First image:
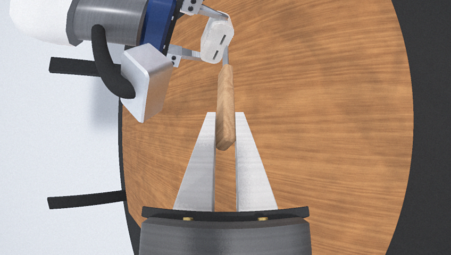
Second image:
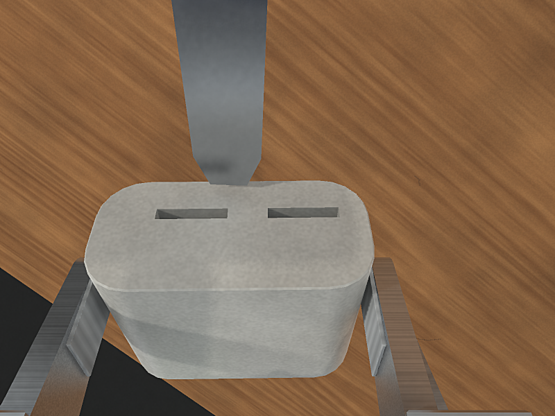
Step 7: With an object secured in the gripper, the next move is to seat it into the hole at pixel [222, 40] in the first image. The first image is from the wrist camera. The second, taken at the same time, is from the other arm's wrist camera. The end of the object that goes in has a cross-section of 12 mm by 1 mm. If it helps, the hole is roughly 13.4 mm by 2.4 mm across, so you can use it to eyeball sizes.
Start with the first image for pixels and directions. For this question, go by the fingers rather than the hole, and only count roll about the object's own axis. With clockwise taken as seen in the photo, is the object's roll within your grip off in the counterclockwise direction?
No
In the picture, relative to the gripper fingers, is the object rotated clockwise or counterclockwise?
It's rotated clockwise.
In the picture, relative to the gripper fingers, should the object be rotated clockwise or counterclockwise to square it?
It should be rotated counterclockwise.
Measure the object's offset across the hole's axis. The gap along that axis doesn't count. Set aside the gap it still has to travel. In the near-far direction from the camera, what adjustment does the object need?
Move it nearer the camera.
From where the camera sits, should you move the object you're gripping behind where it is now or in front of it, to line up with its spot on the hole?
In front
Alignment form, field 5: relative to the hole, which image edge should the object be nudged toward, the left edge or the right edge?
Left edge
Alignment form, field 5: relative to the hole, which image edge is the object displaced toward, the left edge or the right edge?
Right edge
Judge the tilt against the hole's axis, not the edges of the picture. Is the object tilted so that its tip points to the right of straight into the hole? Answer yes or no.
yes
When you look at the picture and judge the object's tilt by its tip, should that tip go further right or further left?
The tip should go further left.
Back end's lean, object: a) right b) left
b
